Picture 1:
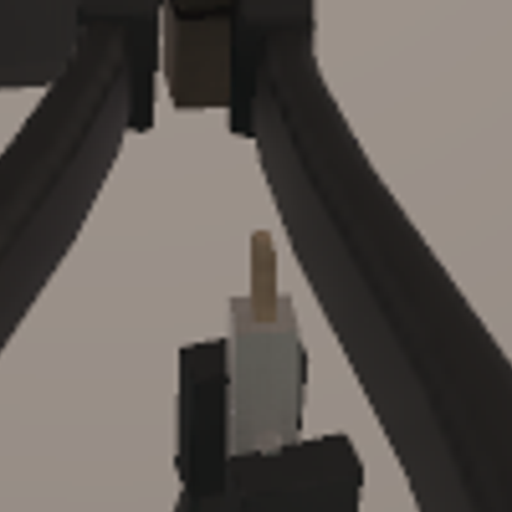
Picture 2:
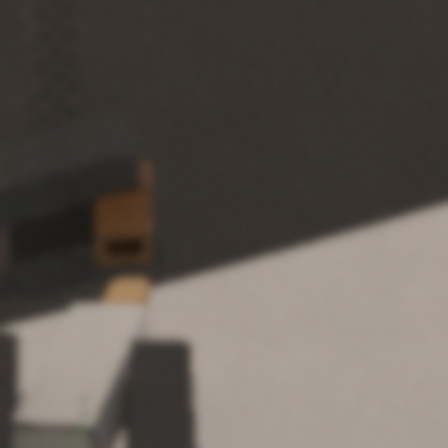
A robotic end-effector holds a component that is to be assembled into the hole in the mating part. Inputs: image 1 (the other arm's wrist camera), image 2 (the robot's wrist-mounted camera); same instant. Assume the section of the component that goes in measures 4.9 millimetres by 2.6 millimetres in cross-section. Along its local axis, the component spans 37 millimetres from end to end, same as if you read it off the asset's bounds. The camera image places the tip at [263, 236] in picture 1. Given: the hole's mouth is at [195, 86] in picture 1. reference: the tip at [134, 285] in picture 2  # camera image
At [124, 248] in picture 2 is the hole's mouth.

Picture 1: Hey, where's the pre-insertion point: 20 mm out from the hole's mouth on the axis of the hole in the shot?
[191, 222]

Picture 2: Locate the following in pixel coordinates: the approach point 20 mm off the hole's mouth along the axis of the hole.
[124, 321]

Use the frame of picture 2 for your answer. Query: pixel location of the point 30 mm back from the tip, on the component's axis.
[71, 420]

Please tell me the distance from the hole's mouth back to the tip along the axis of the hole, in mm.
25.3 mm

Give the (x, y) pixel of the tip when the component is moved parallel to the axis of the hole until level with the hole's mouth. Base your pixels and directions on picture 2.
[133, 194]

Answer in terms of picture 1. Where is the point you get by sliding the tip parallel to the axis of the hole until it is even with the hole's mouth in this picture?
[274, 68]

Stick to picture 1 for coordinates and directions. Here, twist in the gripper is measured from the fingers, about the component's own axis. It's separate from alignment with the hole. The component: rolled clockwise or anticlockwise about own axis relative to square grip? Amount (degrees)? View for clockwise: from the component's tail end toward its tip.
Can't tell exactly from this view: probably between 5.0° clockwise and 28.0° anticlockwise. I'd look again from closer, or from another side.

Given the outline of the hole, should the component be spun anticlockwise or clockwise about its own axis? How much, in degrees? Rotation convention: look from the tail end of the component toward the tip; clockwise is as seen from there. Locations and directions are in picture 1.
Hard to tell from this view: somewhere between 23.0° clockwise and 10.0° anticlockwise. A closer look or another angle would help.

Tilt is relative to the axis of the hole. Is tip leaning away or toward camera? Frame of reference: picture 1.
away

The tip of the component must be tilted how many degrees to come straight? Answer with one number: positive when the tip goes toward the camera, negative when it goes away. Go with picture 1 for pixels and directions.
+14.3°

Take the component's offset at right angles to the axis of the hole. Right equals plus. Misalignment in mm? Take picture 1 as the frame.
8.6 mm

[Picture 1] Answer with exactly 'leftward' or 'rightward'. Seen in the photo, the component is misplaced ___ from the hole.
rightward

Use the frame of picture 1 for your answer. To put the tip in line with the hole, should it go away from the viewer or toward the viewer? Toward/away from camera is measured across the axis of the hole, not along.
toward

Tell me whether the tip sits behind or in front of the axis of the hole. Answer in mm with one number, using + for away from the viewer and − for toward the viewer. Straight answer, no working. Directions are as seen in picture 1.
3.9

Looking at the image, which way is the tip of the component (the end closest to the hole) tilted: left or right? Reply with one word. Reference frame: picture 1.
left

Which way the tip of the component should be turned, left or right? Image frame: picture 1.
It should be turned to the right.

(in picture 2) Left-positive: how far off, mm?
-1.4 mm

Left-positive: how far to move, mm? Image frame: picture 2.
1.4 mm

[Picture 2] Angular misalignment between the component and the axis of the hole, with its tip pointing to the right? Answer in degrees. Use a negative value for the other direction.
14.5

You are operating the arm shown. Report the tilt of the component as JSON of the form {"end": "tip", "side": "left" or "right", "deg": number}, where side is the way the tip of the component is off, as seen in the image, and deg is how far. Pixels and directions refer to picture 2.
{"end": "tip", "side": "right", "deg": 14.5}
